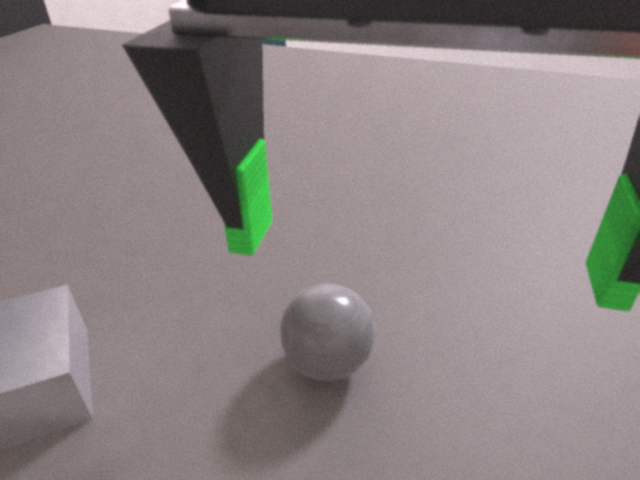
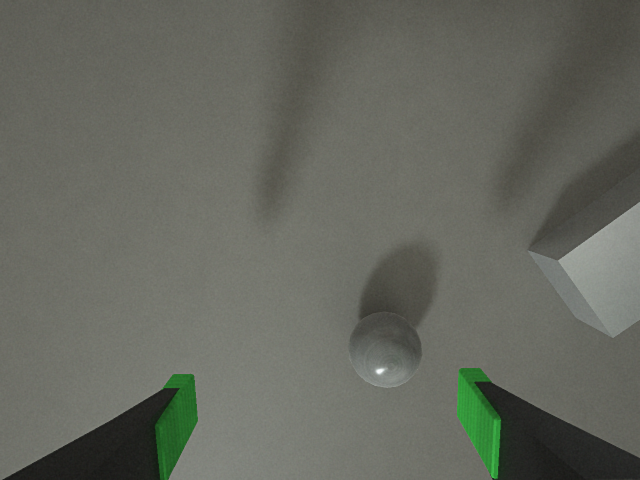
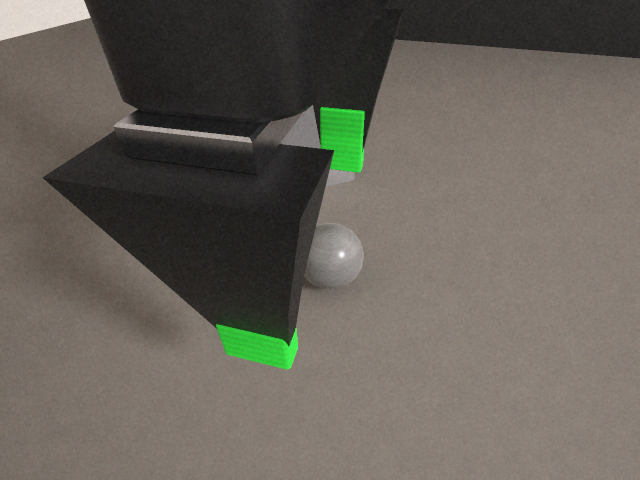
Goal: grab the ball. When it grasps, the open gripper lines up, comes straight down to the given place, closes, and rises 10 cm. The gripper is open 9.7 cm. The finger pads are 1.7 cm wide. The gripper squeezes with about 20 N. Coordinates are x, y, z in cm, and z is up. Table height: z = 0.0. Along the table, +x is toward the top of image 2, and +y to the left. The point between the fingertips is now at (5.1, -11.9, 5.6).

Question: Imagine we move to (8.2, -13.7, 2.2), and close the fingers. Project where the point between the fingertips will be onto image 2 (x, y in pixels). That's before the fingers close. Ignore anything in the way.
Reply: (366, 289)

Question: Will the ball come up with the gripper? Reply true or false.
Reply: false

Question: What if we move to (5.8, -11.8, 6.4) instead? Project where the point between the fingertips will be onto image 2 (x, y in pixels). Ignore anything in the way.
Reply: (325, 392)

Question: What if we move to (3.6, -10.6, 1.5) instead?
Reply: (299, 378)
